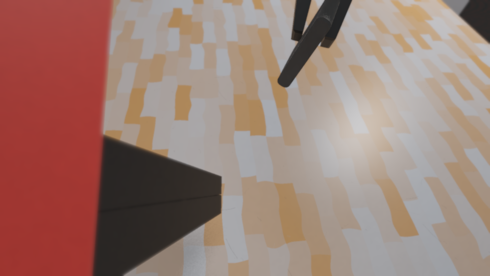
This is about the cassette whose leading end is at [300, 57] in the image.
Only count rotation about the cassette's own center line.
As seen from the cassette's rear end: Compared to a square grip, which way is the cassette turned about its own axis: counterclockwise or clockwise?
Counterclockwise
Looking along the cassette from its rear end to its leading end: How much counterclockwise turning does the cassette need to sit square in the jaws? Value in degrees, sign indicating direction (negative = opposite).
-16
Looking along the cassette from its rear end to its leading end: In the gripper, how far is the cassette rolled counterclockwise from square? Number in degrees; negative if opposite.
16
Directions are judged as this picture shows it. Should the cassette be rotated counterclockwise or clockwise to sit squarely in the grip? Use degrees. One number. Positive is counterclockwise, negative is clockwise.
16
